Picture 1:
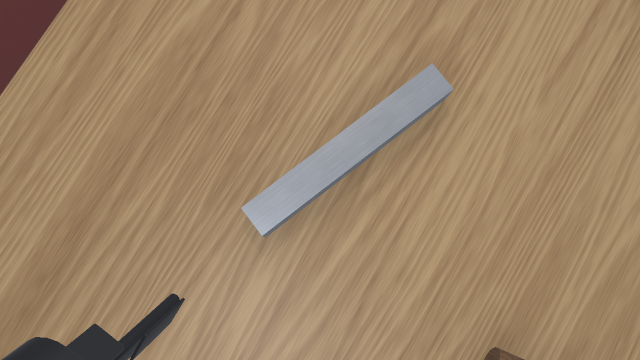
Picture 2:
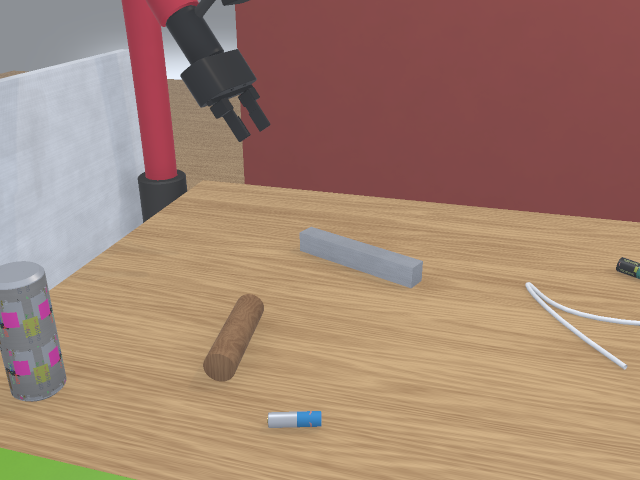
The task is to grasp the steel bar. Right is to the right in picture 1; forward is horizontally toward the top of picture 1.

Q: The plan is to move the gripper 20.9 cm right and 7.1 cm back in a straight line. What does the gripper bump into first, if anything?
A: Nothing
